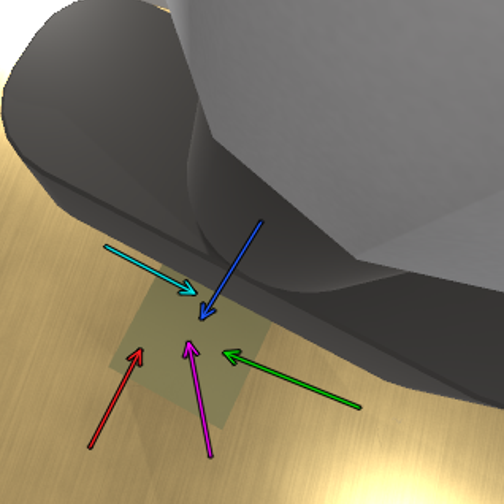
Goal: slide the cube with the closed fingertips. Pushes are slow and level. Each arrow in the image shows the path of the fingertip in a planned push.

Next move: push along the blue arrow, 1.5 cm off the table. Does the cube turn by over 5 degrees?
No.
